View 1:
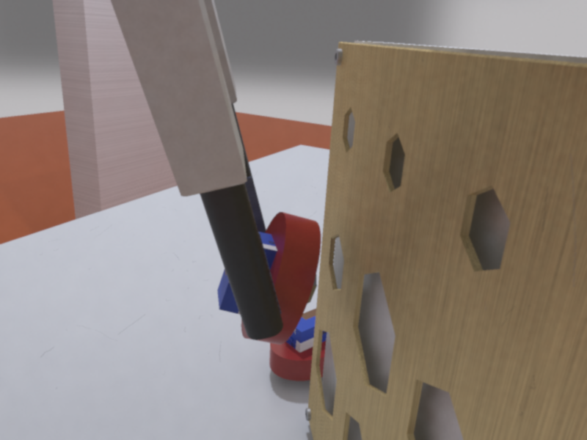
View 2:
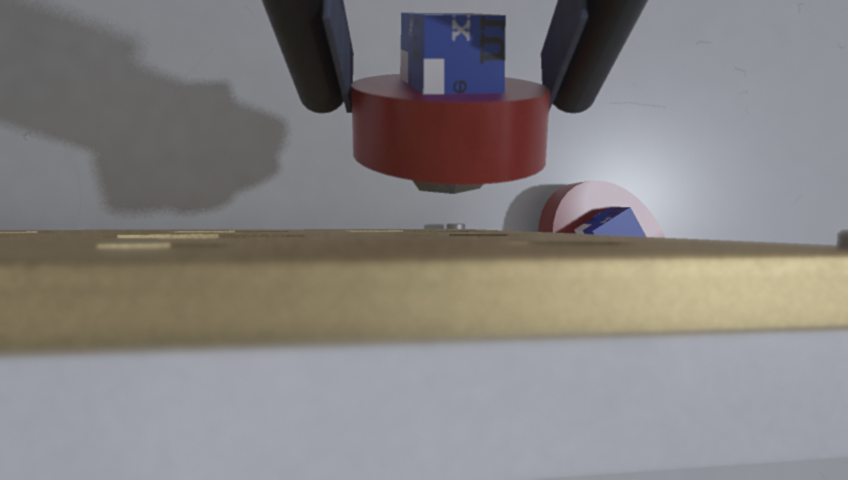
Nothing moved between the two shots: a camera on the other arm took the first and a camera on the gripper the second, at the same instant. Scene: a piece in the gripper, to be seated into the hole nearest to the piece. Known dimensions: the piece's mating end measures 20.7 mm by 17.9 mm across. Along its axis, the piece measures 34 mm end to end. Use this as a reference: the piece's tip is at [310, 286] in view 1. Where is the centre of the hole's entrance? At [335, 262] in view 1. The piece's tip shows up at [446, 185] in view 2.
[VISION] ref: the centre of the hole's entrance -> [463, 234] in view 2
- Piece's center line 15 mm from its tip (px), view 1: [275, 278]
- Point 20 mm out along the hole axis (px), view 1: [286, 263]
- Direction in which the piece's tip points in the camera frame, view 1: [0.93, 0.25, 0.28]
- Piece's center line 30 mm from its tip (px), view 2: [448, 34]
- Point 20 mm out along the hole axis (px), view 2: [463, 131]
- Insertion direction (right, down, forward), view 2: [0.00, 1.00, 0.03]
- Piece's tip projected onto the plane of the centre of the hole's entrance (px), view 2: [446, 234]
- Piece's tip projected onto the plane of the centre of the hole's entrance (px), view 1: [334, 285]
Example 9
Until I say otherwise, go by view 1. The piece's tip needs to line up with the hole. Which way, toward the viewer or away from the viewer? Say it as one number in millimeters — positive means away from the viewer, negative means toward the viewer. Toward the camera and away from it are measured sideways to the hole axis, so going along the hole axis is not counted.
-3.4
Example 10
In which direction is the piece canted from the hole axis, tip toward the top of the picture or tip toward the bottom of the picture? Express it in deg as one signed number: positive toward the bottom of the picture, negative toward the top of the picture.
13.0
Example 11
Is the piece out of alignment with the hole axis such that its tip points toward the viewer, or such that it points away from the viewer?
Away
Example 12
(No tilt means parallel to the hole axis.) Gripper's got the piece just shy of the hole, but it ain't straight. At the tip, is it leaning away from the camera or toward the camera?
Away
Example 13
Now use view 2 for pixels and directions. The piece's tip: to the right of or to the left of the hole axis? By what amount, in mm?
Left, 3.4 mm
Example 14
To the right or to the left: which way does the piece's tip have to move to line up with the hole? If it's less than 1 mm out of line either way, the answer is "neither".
Right
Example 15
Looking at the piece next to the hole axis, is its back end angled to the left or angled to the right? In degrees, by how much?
Right, 1.0°
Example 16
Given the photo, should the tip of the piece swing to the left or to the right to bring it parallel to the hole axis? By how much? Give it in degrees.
Right, 1.0°
